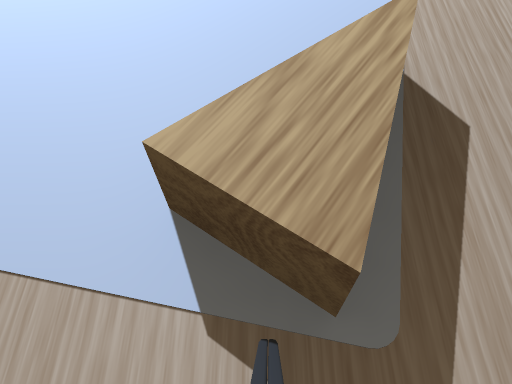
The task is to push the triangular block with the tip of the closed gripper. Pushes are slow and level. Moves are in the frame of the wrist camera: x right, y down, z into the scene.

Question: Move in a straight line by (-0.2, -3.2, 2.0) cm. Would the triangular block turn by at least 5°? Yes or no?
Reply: Yes

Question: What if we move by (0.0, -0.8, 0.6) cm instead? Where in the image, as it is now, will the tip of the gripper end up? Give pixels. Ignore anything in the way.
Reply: (267, 309)

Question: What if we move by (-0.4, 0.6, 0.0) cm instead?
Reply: (254, 366)

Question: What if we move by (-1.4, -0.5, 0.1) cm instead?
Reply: (217, 324)
